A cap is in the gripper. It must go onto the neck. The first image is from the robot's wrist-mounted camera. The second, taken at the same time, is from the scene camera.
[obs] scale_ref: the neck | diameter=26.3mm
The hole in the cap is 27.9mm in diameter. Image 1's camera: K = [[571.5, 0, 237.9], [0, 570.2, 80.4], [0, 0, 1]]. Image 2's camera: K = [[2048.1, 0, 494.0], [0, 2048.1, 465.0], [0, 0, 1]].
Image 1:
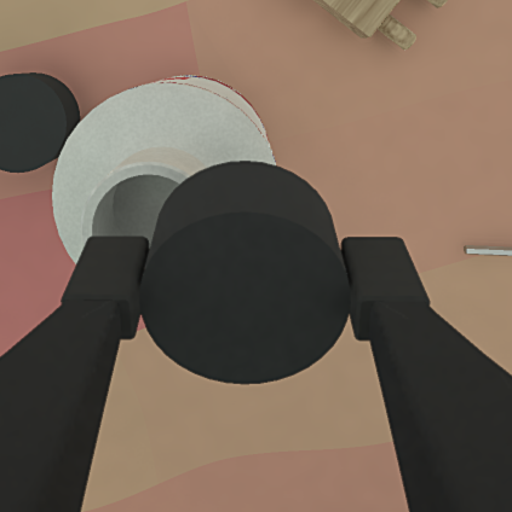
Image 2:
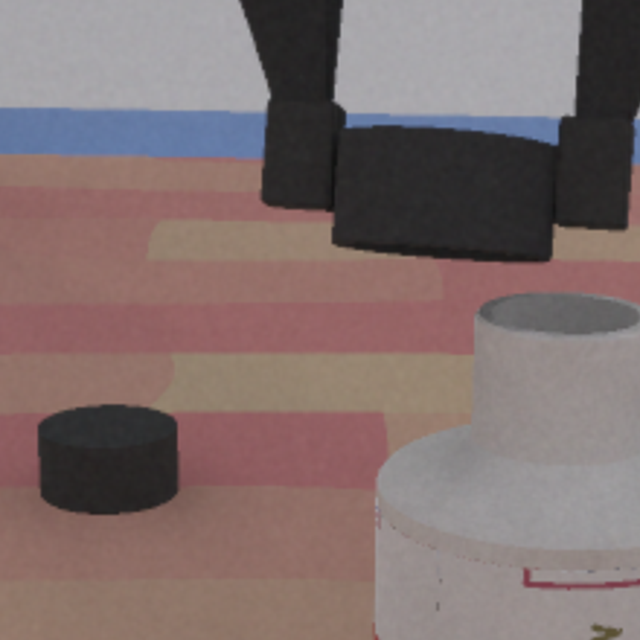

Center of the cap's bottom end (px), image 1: (244, 240)
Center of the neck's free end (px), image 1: (148, 230)
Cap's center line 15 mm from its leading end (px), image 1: (244, 299)
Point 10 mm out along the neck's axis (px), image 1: (139, 248)
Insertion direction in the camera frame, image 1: [0.01, -0.04, 1.00]
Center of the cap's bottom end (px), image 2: (441, 253)
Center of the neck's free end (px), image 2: (566, 313)
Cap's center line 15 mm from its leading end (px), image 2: (449, 147)
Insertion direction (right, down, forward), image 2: [-0.03, 0.94, 0.33]
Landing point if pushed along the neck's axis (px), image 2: (440, 306)
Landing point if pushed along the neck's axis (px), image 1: (244, 226)
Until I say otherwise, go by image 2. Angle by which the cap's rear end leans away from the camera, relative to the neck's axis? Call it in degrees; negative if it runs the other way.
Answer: 17
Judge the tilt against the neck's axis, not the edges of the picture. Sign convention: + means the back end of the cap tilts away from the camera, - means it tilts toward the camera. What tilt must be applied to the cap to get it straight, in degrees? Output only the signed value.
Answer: -17
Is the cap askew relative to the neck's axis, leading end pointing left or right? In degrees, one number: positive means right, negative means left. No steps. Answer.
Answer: -2
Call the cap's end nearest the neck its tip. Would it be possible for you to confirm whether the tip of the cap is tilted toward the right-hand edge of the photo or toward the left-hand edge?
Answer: It is tilted toward the left-hand edge.
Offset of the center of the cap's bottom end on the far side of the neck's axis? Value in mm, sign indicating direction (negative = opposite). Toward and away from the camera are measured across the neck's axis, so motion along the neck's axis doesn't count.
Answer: 1.6
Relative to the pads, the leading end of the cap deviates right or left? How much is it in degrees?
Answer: 0°
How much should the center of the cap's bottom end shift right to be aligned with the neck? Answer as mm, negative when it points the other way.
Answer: 18.2
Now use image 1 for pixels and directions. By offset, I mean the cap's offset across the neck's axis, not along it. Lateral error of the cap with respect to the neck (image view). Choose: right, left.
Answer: Right
